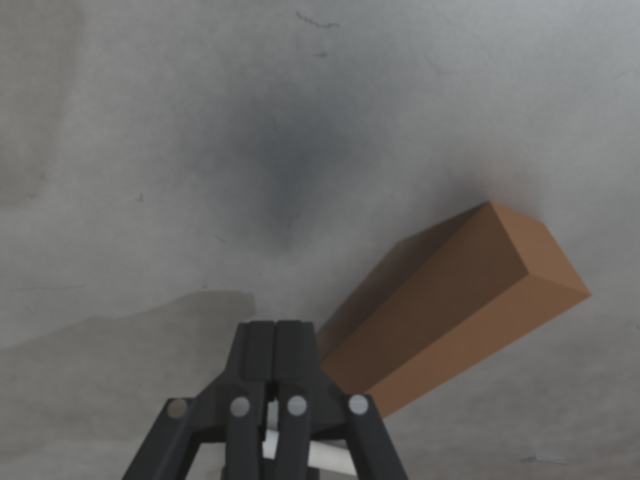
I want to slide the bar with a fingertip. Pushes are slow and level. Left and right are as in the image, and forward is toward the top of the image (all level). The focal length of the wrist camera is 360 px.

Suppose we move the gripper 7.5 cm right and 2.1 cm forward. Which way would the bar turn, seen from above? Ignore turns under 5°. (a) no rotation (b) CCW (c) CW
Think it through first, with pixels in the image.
The push goes from (277, 334) to (543, 289).
In the image, it goes mostly right.
The center of mass is at (406, 346). Projected to the push's height, it's at (411, 367).
The push's line passes above the center of mass.
Pushing right, above the center of mass, turns it clockwise.
Answer: c
